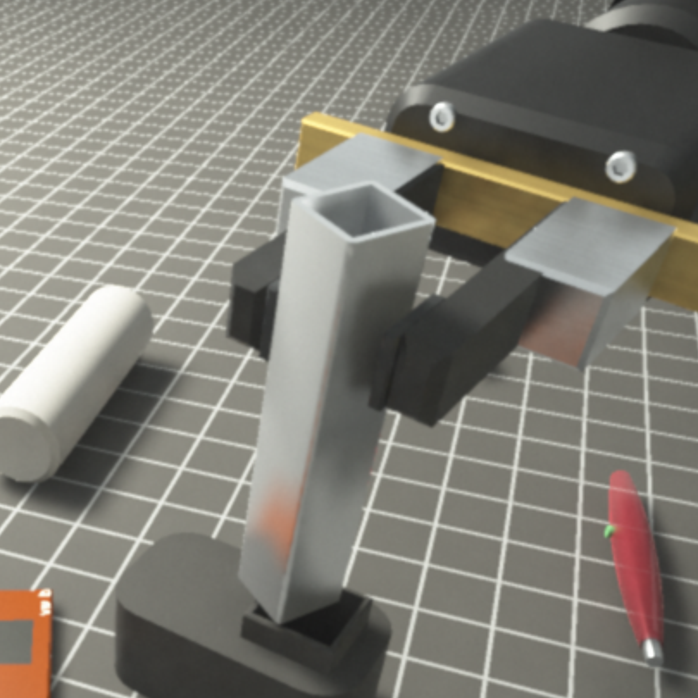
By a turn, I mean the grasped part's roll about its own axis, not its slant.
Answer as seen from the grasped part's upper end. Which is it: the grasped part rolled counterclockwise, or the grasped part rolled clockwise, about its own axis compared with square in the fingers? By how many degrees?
clockwise, 22.7°
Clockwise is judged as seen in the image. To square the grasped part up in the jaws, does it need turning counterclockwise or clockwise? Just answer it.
counterclockwise
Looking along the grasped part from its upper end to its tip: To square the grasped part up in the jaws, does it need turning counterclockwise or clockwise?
counterclockwise
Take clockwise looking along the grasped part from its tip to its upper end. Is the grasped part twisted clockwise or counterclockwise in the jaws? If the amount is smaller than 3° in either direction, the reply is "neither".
counterclockwise
